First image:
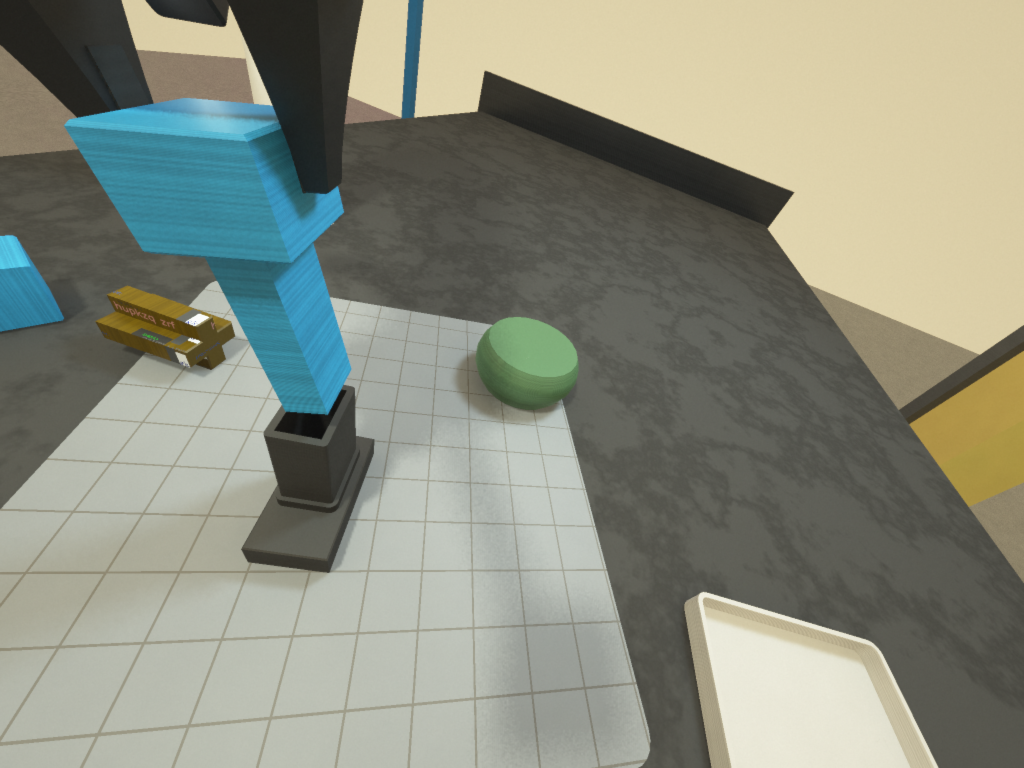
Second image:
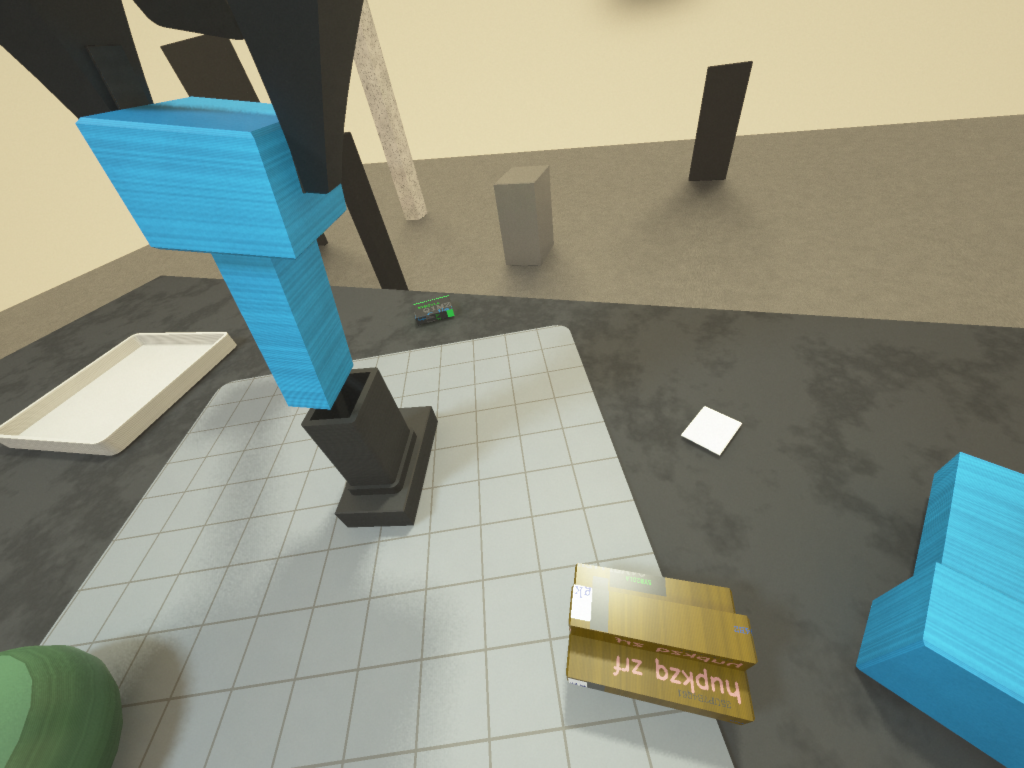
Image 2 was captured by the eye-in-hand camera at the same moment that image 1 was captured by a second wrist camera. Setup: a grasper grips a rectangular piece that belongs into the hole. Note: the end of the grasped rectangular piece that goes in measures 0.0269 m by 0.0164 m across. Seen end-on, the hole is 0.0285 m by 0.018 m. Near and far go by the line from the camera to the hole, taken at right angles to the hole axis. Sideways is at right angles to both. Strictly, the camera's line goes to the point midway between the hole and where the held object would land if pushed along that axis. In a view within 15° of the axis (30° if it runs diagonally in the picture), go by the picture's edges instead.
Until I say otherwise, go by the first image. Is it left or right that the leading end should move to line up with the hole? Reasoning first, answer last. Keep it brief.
Leading end at (320, 388), hole at (313, 409)
Gap along the axis ≈ 9.8 mm
Pushed straight in, it lands at (322, 404)
Its miss has a component of 9.6 px right
Scale that way ≈ 2.63 px/mm
Offset = 9.6 / 2.63 = 3.7 mm
=> Left
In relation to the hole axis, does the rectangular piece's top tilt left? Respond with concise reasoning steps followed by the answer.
Leading end at (320, 388)
50 mm back along its center line: (276, 278)
If it were straight, that would be at (309, 283)
The difference has a component of 32.9 px left
At about 3.54 px/mm, that's 32.9 / 3.54 = 9.3 mm
Its top leans asin(9.3 / 50) = 11° that way, so its leading end points right
=> Yes
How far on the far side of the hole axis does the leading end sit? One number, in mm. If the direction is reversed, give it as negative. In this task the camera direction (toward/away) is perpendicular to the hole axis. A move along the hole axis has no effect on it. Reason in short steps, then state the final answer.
The first image: leading end at (320, 388), hole at (313, 409)
The second image: leading end at (323, 384), hole at (341, 394)
Let g be the gap along the axis, d the offset away from the first image's camera, and s the offset to the right in the first image
s ≈ 3.6 mm
In the first image it looks 7.9 mm out along the axis: 0.66 g + 0.75 d - 0.01 s = 7.9
In the second image it looks 7.4 mm out along the axis: 0.81 g - 0.57 d + 0.14 s = 7.4
Solving: g = 9.9 mm, d = 1.9 mm
=> 1.9
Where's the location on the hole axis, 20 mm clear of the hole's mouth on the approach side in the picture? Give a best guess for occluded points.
(308, 375)
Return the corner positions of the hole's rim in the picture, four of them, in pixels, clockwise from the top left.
(305, 381), (347, 390), (321, 439), (273, 430)
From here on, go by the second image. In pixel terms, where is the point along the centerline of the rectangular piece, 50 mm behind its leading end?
(280, 274)
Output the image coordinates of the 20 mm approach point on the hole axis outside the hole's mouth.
(319, 360)
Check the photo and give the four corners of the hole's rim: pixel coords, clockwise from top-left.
(335, 374), (370, 371), (349, 417), (309, 420)
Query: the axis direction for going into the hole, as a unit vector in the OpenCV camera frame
[0.14, 0.72, 0.68]
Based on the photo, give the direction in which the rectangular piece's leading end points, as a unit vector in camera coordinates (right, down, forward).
[-0.07, 0.72, 0.69]
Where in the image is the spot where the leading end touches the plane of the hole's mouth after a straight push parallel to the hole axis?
(333, 400)
